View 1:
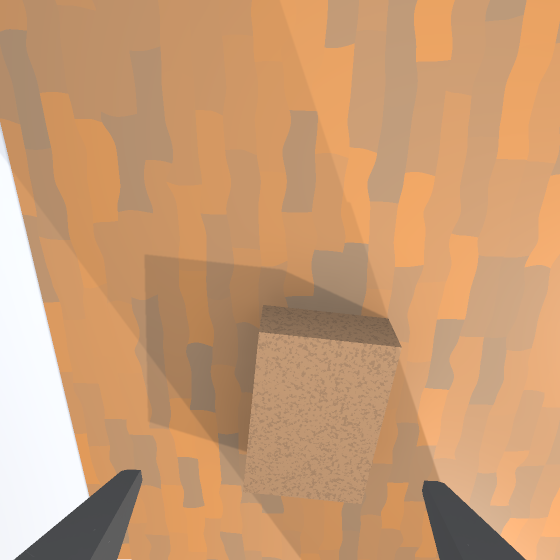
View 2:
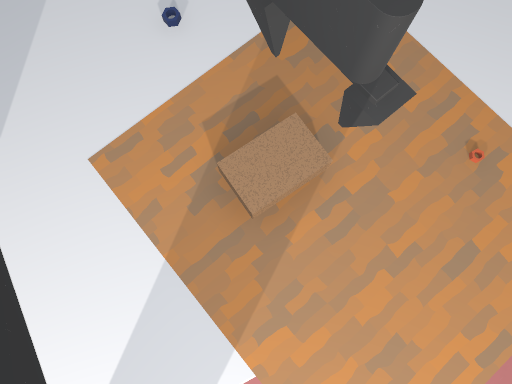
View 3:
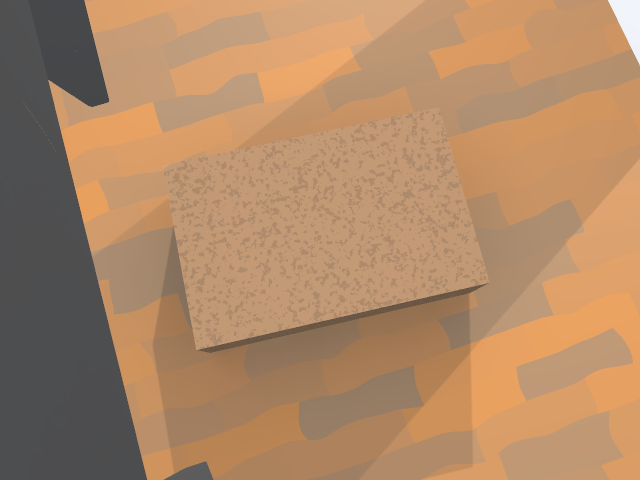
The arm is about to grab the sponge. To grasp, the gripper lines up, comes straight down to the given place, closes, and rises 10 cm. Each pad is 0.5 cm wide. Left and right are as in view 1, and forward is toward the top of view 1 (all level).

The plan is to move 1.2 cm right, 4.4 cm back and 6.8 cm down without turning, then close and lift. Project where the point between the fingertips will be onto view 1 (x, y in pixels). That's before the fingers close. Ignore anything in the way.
[310, 431]

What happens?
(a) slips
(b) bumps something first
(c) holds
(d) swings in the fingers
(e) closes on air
e

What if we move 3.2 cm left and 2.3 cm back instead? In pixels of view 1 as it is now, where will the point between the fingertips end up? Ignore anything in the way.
[178, 533]

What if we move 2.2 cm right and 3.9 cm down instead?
[341, 394]
